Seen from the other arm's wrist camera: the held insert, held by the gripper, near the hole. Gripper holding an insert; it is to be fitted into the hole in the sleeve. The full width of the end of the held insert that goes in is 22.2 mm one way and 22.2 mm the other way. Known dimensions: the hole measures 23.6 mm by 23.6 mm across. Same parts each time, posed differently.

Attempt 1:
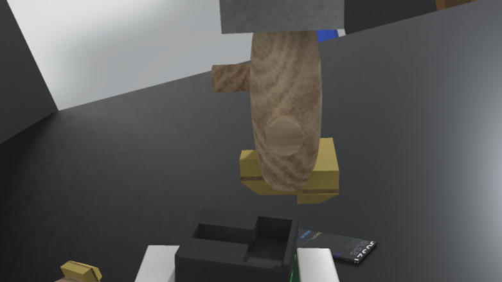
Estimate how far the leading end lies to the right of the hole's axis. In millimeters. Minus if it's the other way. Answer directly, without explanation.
11.1
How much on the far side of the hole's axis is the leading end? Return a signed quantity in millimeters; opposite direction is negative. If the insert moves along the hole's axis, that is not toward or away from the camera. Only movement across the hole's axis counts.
1.1
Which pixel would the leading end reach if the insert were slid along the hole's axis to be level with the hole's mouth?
(285, 236)

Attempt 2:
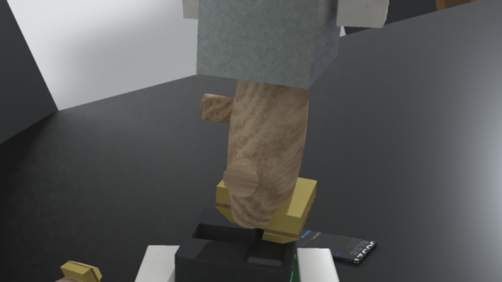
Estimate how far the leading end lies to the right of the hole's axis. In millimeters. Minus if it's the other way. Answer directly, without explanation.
4.9
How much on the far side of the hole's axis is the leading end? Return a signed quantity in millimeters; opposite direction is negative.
1.0
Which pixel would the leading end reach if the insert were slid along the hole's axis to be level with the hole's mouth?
(260, 234)

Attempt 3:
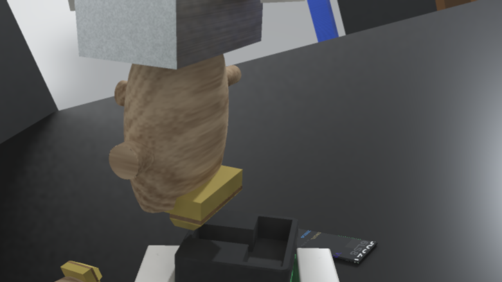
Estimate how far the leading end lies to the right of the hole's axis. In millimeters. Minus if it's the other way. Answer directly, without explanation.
-14.7
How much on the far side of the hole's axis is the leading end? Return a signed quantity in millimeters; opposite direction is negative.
2.8
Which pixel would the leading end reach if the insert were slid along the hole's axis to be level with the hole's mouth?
(182, 230)

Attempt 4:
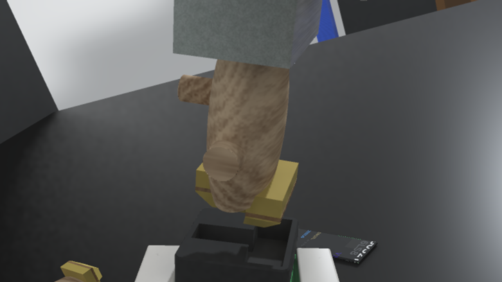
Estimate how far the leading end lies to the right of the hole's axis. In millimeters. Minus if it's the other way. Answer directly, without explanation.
0.1
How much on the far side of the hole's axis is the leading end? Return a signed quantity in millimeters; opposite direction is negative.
0.2
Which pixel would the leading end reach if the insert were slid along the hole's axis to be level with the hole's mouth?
(241, 235)

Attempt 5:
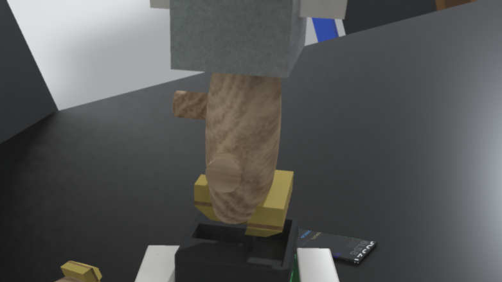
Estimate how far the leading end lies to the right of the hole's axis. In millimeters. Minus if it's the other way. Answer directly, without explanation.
0.0
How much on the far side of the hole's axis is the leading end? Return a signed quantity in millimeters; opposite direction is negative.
0.0
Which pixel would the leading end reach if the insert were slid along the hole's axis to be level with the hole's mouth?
(240, 235)

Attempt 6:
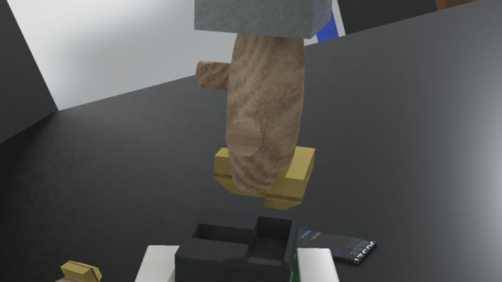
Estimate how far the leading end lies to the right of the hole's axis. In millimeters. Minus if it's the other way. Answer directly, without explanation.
4.5
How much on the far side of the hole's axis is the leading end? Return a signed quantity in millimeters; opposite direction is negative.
1.7
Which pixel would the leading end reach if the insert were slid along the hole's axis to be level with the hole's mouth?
(259, 233)

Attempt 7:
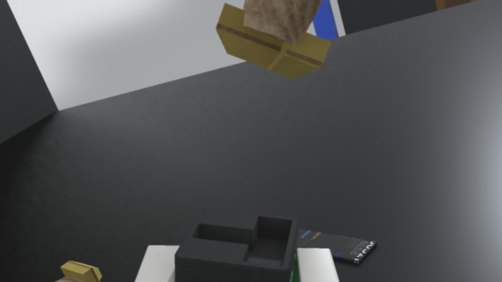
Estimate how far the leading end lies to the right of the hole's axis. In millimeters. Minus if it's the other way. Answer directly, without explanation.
2.3
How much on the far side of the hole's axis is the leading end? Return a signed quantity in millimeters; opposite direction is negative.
0.7
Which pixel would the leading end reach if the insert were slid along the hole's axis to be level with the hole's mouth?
(250, 234)

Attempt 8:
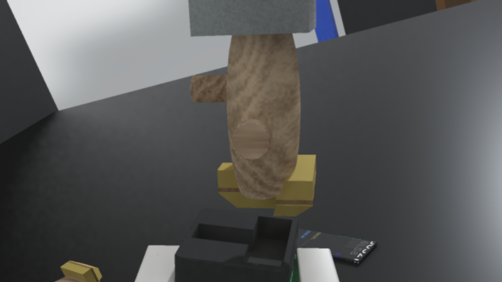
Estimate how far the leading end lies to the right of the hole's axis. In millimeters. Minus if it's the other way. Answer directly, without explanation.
6.2
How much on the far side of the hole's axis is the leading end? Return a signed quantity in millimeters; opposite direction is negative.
-1.9
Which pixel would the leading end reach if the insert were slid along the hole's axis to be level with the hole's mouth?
(265, 240)
